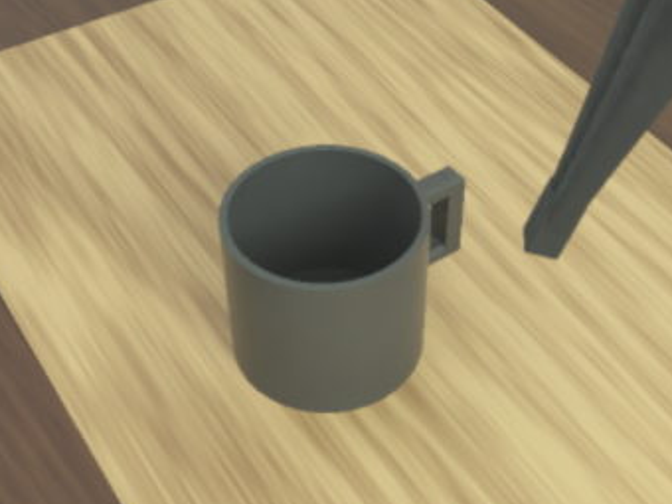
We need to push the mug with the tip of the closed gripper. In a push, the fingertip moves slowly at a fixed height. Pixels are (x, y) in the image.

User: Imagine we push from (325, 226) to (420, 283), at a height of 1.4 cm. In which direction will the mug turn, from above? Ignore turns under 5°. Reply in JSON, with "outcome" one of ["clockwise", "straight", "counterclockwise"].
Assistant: {"outcome": "clockwise"}
